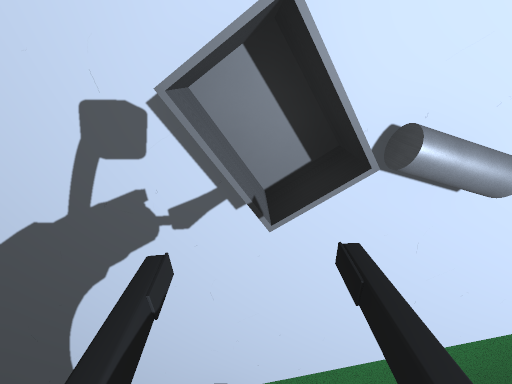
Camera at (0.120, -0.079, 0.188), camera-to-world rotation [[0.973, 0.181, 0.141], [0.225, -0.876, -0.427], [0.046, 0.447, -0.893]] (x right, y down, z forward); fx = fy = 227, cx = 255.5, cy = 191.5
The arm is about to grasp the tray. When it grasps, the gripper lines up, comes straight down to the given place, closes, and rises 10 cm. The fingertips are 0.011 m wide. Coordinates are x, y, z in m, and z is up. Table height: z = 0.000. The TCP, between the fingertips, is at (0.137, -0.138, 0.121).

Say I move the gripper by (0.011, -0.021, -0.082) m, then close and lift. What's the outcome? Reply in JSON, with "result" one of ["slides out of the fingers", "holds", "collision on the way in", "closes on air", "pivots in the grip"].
{"result": "collision on the way in"}

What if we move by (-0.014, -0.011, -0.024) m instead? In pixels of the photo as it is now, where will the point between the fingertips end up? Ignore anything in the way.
(221, 235)

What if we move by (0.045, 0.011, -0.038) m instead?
(337, 205)

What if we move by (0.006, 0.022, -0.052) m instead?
(271, 162)

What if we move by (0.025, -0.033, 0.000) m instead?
(290, 319)
